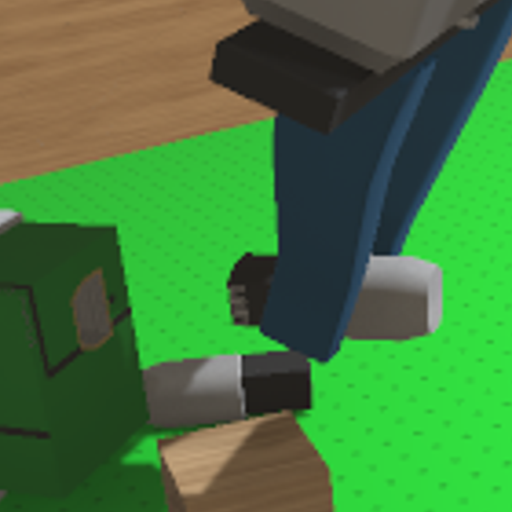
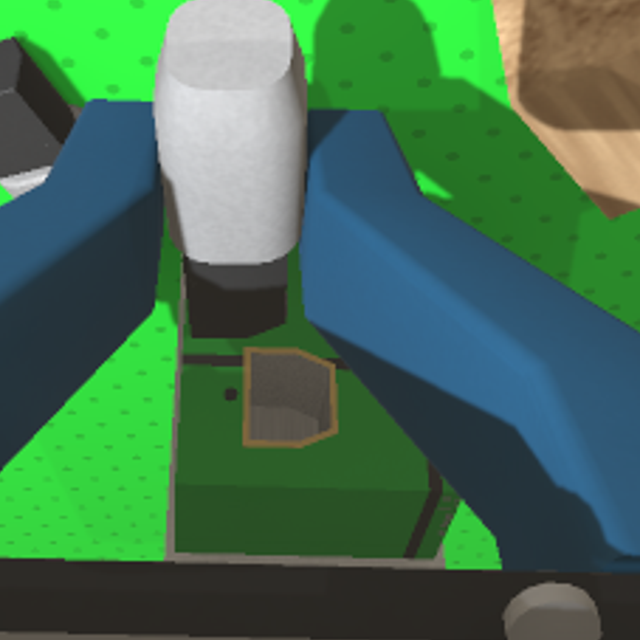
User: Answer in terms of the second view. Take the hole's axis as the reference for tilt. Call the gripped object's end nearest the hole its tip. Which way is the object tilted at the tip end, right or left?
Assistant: Right
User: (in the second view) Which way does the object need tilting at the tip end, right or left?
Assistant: Left
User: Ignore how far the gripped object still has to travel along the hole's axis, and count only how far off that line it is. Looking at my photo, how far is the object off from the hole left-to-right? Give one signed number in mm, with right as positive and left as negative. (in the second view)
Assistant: -8 mm
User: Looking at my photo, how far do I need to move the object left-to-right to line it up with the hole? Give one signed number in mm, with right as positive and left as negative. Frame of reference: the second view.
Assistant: +8 mm
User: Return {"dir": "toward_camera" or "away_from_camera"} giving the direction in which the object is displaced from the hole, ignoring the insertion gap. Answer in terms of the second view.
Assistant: {"dir": "toward_camera"}
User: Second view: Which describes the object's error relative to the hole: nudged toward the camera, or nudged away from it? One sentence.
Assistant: It's nudged toward the camera.
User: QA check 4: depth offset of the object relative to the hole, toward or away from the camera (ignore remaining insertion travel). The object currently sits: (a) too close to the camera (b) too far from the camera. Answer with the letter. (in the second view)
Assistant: a
